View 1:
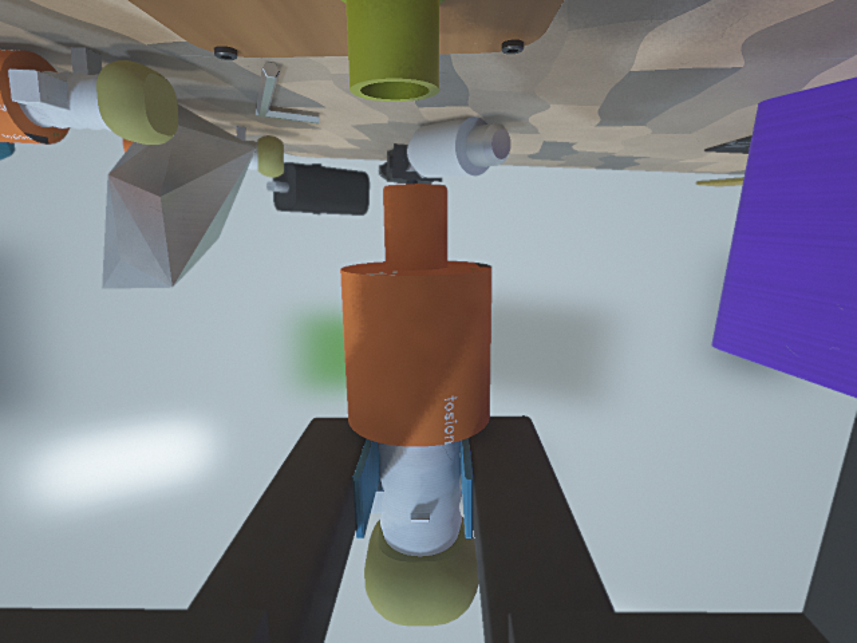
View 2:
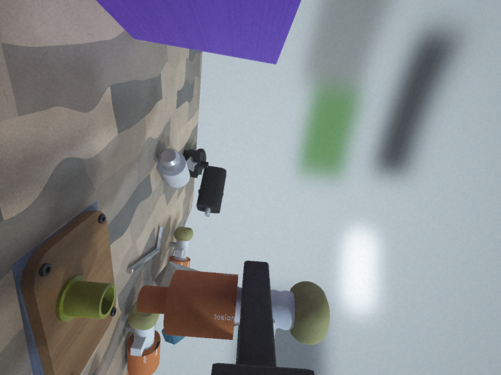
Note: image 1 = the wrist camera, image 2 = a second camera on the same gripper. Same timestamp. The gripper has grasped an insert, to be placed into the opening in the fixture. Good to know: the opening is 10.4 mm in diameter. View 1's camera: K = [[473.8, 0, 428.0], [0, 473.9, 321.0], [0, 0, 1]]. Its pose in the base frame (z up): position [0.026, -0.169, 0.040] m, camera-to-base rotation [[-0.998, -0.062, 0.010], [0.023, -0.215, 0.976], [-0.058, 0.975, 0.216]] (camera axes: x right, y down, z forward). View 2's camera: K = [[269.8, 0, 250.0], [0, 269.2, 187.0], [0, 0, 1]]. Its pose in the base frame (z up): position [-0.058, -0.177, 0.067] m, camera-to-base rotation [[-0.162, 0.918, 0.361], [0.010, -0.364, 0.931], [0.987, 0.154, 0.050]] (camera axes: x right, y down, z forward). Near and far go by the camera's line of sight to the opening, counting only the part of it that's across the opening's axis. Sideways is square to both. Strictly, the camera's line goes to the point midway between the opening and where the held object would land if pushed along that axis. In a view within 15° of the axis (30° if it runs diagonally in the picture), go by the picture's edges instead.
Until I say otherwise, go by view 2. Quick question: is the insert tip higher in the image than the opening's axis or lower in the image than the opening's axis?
Higher

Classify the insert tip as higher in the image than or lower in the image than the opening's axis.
Higher

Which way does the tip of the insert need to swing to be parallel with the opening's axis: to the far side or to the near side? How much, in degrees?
0°

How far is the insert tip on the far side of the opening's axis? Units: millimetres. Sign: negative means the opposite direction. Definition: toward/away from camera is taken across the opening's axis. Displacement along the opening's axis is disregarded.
-2.1

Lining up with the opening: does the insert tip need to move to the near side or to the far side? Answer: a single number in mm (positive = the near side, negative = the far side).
-2.1

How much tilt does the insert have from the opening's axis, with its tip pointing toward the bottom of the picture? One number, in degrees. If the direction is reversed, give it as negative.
0
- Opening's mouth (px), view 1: [394, 91]
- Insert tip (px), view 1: [415, 185]
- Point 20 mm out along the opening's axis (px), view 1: [398, 225]
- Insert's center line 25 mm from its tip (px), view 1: [417, 339]
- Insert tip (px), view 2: [141, 298]
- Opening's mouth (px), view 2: [107, 300]
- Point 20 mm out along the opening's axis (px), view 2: [156, 304]
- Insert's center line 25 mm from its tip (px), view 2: [202, 303]
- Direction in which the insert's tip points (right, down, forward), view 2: [-1.00, -0.09, -0.02]
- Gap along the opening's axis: 13.9 mm
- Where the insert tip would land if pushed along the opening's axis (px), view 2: [107, 295]
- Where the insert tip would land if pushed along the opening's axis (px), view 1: [413, 90]

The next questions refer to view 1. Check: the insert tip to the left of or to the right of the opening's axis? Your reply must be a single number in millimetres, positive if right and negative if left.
2.8

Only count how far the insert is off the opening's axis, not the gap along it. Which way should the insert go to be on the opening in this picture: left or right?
left
